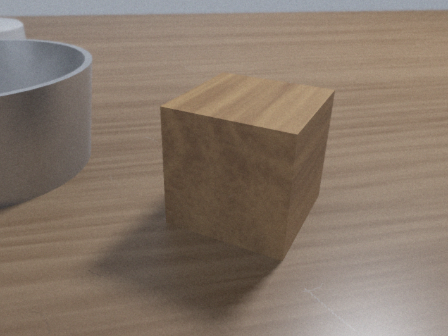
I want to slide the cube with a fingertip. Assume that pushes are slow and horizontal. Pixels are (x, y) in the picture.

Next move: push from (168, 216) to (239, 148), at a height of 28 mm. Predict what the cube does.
It slides, and turns clockwise by about 25° (seen from above).
